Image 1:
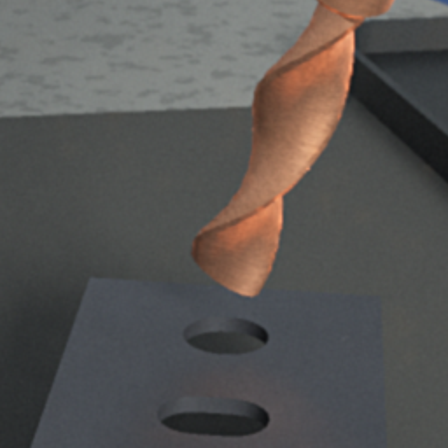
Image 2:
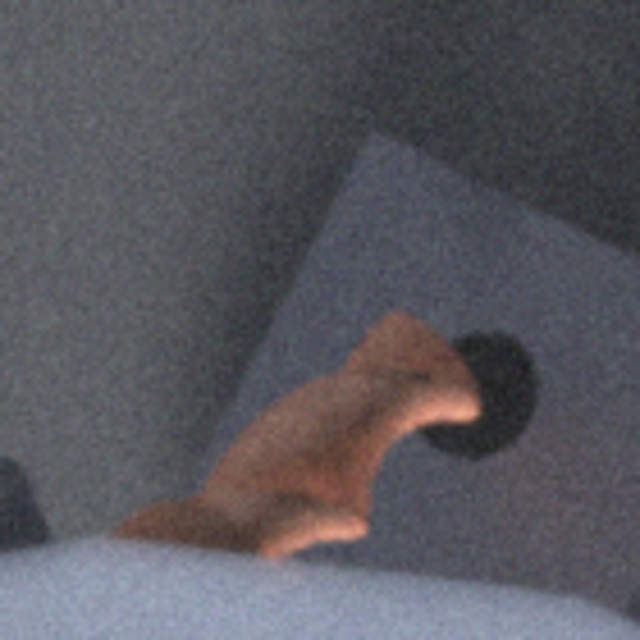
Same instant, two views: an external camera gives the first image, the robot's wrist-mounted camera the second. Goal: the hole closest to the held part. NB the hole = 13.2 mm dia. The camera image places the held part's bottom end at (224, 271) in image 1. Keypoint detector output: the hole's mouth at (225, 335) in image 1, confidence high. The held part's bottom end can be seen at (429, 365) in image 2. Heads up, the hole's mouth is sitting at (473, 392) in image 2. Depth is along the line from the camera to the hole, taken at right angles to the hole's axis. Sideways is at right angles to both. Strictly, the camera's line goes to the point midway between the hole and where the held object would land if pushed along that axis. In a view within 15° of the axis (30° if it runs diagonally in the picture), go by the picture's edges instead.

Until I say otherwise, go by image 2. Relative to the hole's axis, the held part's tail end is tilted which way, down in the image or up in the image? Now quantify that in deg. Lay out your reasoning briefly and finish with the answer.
Leading end at (429, 365)
30 mm back along its center line: (317, 468)
If it were straight, that would be at (277, 302)
The difference has a component of 138.5 px down in the image
At about 12.66 px/mm, that's 138.5 / 12.66 = 10.9 mm
Its tail end leans asin(10.9 / 30) = 21° that way, so its leading end points up in the image
=> down, 21°
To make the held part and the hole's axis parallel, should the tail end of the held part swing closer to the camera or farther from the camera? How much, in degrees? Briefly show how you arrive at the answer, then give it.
Leading end at (429, 365)
30 mm back along its center line: (317, 468)
If it were straight, that would be at (277, 302)
The difference has a component of 80.8 px closer to the camera
At about 11.06 px/mm, that's 80.8 / 11.06 = 7.3 mm
Its tail end leans asin(7.3 / 30) = 14° that way, so its leading end points farther from the camera
=> farther, 14°
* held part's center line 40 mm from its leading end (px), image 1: (310, 73)
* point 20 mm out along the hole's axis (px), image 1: (230, 213)
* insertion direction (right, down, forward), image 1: [-0.03, 0.94, 0.34]
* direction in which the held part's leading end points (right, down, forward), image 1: [-0.27, 0.71, 0.65]
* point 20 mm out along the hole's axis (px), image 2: (386, 357)
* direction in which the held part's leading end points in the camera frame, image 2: [0.38, -0.33, 0.86]
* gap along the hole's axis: 10.3 mm
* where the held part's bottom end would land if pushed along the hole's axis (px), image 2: (472, 383)
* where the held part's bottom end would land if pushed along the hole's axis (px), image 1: (222, 332)
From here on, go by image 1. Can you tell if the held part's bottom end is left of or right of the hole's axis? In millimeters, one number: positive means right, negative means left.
-0.5
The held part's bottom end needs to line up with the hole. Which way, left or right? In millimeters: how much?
right, 0.5 mm
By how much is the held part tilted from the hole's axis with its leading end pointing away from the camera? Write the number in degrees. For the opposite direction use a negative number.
21
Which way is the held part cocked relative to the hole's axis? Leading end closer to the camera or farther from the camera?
farther
